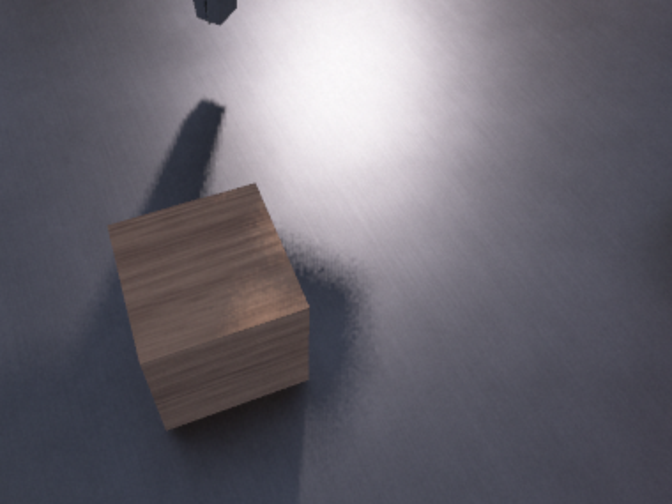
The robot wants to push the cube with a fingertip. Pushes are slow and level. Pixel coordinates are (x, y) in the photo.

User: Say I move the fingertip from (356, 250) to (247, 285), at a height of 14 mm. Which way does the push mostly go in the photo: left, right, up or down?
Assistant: left

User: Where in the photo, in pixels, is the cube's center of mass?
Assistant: (211, 305)

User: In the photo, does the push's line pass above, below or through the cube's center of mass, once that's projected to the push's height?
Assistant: Above it

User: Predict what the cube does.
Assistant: It slides, and turns counterclockwise by about 15° (seen from above).
